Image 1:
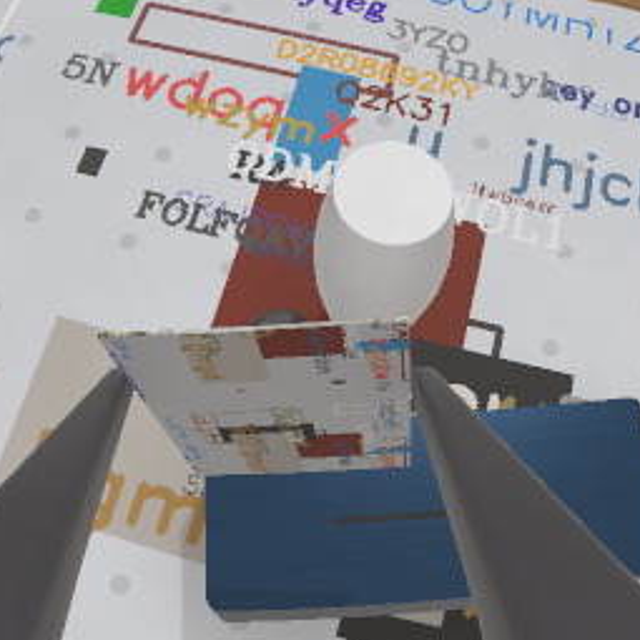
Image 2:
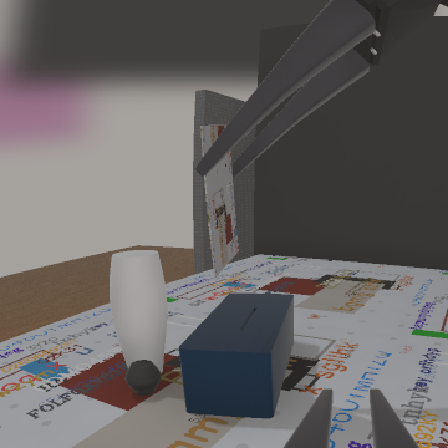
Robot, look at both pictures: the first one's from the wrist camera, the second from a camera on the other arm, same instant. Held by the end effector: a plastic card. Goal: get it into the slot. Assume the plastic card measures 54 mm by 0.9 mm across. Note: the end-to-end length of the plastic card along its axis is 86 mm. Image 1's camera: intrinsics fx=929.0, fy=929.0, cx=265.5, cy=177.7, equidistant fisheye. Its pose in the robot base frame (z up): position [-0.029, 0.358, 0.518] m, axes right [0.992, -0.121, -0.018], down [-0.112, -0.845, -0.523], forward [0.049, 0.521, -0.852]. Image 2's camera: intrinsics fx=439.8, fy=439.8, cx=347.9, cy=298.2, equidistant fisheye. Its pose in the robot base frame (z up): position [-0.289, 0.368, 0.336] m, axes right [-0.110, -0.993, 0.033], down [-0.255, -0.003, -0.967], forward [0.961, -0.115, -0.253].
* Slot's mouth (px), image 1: (426, 514)
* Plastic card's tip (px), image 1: (303, 470)
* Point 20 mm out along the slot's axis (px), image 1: (436, 501)
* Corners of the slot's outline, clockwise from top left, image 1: (334, 516), (515, 503), (515, 510), (335, 524)
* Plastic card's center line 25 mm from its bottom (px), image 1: (291, 440)
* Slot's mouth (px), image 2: (248, 318)
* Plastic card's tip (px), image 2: (227, 263)
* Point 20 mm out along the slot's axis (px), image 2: (247, 291)
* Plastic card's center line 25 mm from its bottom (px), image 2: (223, 224)
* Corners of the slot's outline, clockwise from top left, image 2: (253, 307), (256, 308), (242, 330), (238, 330)
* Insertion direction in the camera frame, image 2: [-0.03, 0.97, 0.25]
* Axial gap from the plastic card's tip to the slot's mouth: 47.8 mm
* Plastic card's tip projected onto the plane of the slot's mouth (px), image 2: (230, 335)
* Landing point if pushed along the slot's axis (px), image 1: (300, 507)
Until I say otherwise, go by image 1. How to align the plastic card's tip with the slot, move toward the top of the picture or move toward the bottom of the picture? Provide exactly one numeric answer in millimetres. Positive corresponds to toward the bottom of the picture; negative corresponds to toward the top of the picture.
3.5
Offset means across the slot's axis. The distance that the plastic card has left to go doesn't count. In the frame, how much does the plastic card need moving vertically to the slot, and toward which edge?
3.5 mm, toward the bottom edge
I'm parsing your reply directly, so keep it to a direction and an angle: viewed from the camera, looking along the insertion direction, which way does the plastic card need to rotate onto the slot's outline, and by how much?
counterclockwise 1.8°
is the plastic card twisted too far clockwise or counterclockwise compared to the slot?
clockwise
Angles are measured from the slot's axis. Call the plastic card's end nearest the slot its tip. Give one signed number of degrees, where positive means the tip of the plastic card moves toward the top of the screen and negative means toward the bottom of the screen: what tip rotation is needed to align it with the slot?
3.0
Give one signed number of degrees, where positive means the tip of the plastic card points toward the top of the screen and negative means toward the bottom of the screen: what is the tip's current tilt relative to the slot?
-3.0
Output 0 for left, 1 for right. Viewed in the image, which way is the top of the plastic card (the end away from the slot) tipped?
0
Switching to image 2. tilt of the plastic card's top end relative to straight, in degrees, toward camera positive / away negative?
+6.2°
